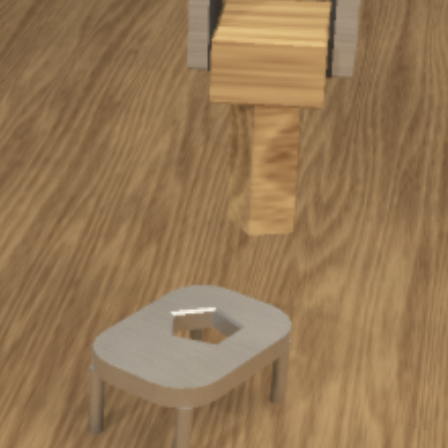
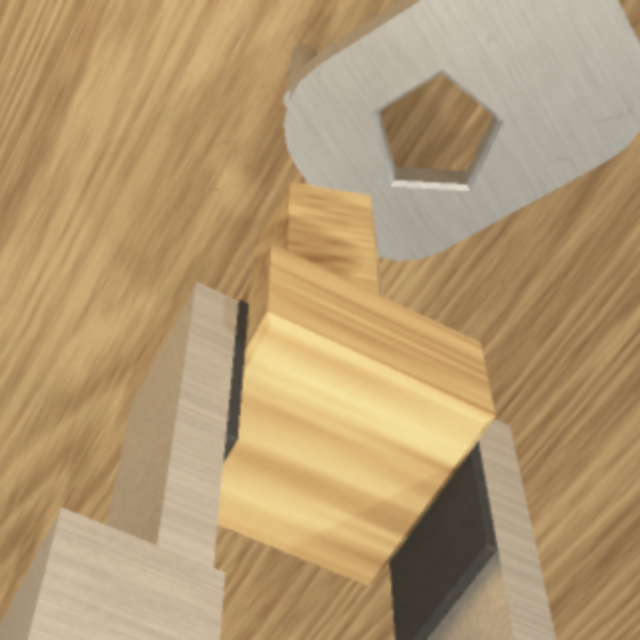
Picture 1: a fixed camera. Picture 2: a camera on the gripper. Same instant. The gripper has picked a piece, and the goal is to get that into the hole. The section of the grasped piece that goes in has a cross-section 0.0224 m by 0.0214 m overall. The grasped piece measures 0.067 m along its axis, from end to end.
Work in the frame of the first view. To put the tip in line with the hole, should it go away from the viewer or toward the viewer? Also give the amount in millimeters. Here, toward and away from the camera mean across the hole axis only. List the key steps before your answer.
The first view: tip at (264, 219), hole at (203, 325)
The second view: tip at (320, 239), hole at (435, 137)
Let g be the gap along the axis, d the offset away from the first view's camera, and s the offset to the right in the first view
s ≈ 16.6 mm
In the first view it looks 34.7 mm out along the axis: 0.87 g + 0.49 d - 0.01 s = 34.7
In the second view it looks 15.8 mm out along the axis: 0.4 g + 0.8 d - 0.44 s = 15.8
Solving: g = 33.1 mm, d = 12.3 mm
Answer: 12.3 mm toward
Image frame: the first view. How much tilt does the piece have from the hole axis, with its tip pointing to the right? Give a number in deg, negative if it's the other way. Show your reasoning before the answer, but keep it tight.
Tip at (264, 219)
50 mm back along its center line: (271, 72)
If it were straight, that would be at (278, 69)
The difference has a component of 6.1 px to the left
At about 3.34 px/mm, that's 6.1 / 3.34 = 1.8 mm
Its rear end leans asin(1.8 / 50) = 2° that way, so its tip points to the right
Answer: 2
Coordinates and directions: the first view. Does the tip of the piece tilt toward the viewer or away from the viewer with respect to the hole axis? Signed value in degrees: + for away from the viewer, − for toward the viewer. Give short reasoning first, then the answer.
Tip at (264, 219)
50 mm back along its center line: (271, 72)
If it were straight, that would be at (278, 69)
The difference has a component of 3.2 px toward the viewer
At about 1.17 px/mm, that's 3.2 / 1.17 = 2.7 mm
Its rear end leans asin(2.7 / 50) = 3° that way, so its tip points away from the viewer
Answer: 3
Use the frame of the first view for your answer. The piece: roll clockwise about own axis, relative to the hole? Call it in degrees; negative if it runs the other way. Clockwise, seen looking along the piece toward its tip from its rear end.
-29
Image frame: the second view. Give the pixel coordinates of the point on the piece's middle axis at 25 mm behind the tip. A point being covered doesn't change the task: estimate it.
(321, 310)
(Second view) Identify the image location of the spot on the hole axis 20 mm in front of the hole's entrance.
(437, 183)
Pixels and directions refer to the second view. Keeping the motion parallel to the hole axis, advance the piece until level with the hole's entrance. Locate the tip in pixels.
(329, 158)
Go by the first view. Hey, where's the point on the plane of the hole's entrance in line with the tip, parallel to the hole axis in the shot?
(256, 310)
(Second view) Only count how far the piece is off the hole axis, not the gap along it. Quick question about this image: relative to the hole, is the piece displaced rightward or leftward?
It's displaced leftward.
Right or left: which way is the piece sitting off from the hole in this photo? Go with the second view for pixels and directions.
left
